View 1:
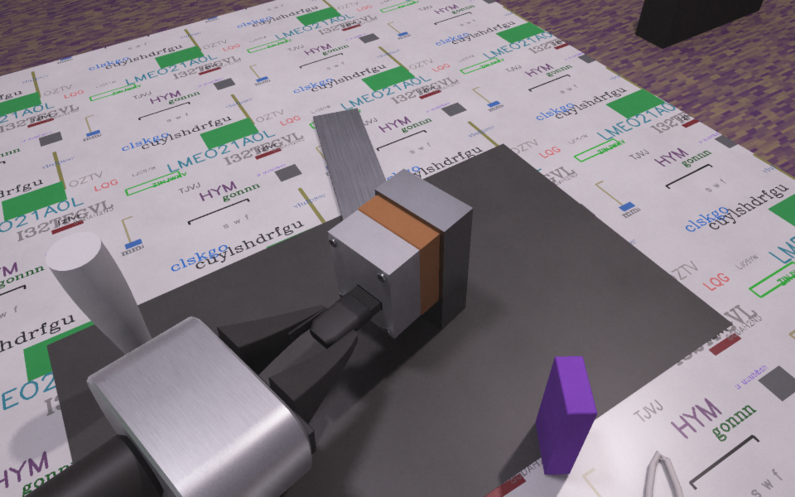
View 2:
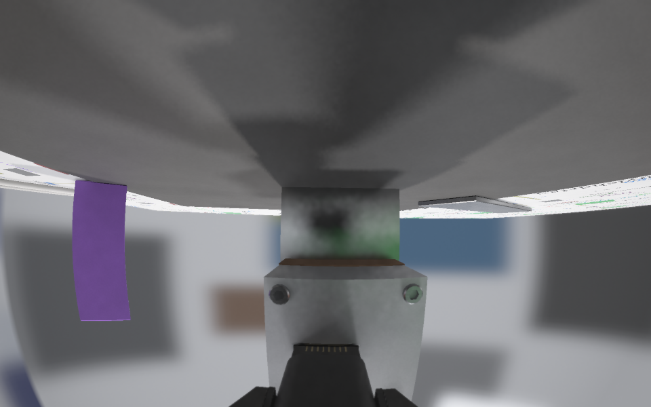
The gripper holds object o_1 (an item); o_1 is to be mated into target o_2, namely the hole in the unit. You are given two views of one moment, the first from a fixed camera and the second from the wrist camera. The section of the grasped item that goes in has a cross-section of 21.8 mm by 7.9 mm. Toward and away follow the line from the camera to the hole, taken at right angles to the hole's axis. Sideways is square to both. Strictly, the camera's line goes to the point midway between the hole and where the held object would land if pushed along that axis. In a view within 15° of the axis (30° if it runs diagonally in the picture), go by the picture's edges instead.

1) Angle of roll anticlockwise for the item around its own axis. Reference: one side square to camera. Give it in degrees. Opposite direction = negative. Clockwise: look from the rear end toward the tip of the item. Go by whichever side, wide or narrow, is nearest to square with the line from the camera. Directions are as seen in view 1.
31.6

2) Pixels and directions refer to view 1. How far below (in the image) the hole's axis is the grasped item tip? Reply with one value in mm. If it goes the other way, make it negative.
0

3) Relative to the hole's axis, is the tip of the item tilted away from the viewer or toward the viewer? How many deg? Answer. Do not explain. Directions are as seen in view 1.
0.0°
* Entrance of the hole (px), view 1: x=369, y=297
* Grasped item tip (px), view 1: x=369, y=297
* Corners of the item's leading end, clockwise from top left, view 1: x=357, y=284, x=380, y=302, x=381, y=309, x=358, y=292
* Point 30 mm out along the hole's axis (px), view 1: x=336, y=324
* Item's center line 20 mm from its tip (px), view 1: x=347, y=315
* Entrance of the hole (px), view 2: x=325, y=355
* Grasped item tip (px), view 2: x=326, y=355
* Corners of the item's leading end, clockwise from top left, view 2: x=294, y=345, x=358, y=346, x=356, y=364, x=295, y=363
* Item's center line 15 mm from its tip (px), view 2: x=325, y=379
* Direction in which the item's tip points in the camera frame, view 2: [0.01, 0.09, 1.00]
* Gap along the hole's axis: 0 mm
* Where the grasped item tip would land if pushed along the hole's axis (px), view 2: x=326, y=355
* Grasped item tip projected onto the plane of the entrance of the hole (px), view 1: x=369, y=297
